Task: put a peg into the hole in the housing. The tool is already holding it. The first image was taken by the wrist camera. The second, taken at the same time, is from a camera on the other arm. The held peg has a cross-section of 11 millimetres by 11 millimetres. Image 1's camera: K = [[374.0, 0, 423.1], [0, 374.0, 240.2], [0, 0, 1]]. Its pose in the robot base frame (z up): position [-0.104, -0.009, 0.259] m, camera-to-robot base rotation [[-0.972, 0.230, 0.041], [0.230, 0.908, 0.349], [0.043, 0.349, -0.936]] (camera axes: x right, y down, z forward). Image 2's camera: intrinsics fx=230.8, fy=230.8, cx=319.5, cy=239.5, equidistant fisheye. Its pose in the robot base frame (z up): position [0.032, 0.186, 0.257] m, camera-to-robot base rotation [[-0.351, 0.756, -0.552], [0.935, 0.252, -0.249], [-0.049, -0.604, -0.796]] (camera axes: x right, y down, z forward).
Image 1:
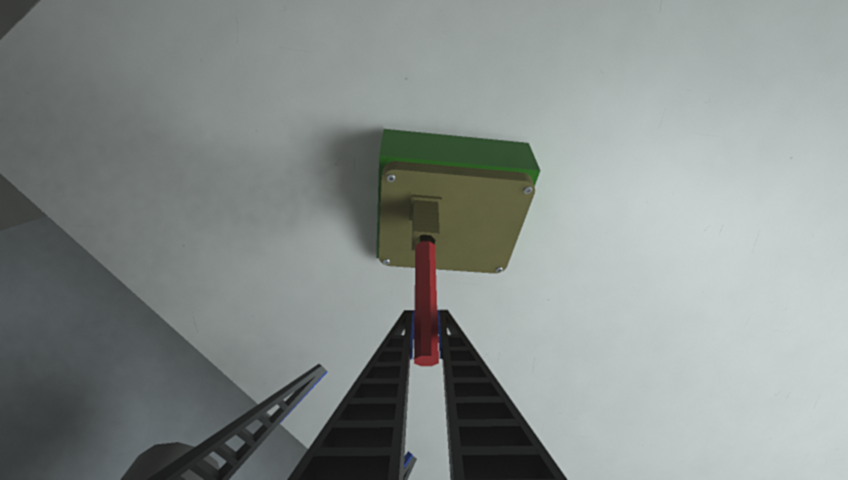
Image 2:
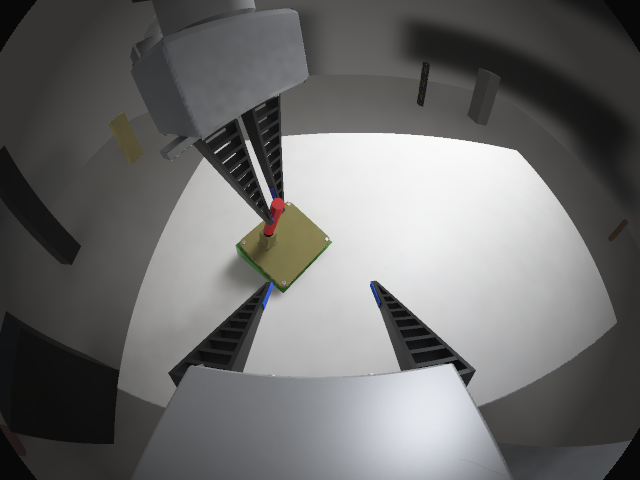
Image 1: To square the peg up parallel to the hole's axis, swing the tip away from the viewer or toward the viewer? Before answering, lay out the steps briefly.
If it were straight, the peg would be seen about 44° from end-on
It's seen about 50° from end-on
Its tail end leans 50 - 44 = 6° away from the viewer, so its tip points toward the viewer
Answer: Away

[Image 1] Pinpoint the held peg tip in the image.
[425, 248]

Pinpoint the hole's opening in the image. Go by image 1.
[425, 242]

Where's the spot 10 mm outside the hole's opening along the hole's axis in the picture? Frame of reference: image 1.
[425, 254]

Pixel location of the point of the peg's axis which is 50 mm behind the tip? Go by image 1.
[426, 329]

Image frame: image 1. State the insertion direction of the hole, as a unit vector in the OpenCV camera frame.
[0.00, -0.68, 0.73]

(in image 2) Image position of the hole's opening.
[268, 232]

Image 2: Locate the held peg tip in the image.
[268, 230]

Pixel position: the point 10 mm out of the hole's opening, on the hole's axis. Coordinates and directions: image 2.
[268, 228]

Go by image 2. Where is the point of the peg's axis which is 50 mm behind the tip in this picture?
[275, 211]

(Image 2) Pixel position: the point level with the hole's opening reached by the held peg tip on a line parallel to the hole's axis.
[268, 232]

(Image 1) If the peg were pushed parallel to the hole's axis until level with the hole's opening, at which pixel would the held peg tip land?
[425, 241]
